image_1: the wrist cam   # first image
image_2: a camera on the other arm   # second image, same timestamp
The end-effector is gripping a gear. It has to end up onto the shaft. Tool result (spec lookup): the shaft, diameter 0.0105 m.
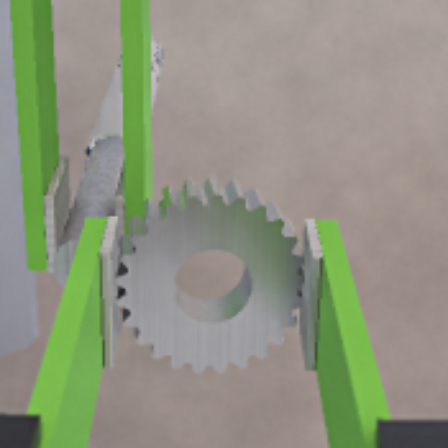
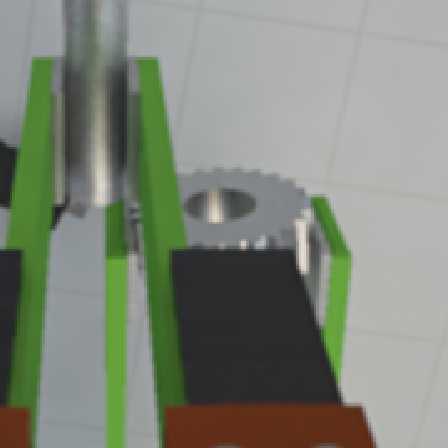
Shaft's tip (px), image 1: (83, 267)
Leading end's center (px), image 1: (207, 264)
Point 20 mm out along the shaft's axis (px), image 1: (68, 322)
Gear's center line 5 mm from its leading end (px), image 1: (210, 275)
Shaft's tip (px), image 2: (96, 190)
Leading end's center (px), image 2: (219, 204)
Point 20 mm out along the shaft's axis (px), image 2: (96, 288)
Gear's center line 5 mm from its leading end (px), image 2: (221, 230)
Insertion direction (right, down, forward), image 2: [0.00, -0.93, -0.36]
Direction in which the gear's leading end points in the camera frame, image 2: [-0.10, -0.95, -0.29]
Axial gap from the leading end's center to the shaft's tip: 1.9 mm
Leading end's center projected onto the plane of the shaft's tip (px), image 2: (220, 194)
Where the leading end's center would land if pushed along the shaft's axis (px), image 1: (207, 260)
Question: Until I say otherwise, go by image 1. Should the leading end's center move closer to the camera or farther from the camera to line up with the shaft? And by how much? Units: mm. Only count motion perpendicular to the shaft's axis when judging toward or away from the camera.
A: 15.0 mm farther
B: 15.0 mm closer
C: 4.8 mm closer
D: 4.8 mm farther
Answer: D
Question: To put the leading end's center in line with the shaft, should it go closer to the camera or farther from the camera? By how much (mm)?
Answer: Farther, 4.8 mm
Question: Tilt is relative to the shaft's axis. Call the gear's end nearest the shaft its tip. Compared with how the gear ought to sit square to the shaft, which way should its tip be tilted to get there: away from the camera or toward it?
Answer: Toward it
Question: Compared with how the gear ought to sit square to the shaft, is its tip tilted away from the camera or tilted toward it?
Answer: Away from the camera
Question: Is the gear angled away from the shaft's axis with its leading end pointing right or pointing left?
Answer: Left
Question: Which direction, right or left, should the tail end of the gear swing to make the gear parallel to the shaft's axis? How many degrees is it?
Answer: Left, 5°
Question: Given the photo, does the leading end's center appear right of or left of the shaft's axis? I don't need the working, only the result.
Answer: Right
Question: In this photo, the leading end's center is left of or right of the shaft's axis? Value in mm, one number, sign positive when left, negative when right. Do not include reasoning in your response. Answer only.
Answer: -20.8
